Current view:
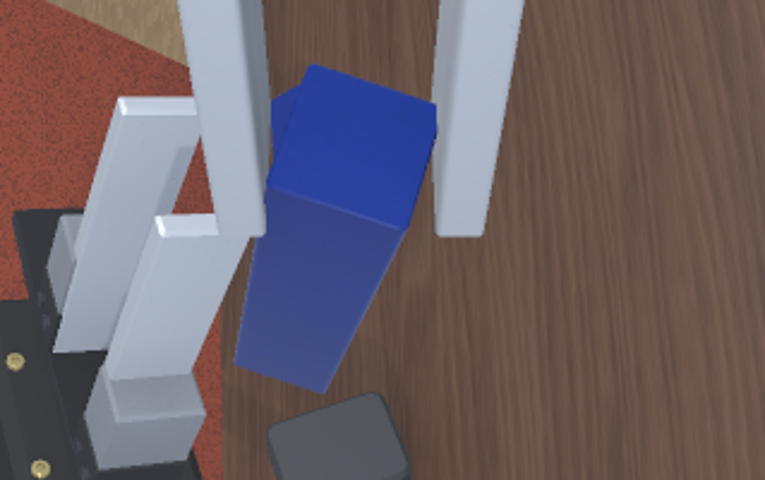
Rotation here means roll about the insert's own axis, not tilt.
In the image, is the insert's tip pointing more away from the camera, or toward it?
Away

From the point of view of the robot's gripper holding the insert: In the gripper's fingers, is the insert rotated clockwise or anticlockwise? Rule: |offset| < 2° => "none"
Clockwise

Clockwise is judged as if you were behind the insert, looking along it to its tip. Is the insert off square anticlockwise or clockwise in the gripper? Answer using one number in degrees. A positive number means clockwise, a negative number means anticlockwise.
17

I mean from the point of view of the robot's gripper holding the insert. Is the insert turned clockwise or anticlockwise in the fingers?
Clockwise

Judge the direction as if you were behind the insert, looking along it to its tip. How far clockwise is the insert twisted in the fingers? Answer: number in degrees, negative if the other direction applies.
17
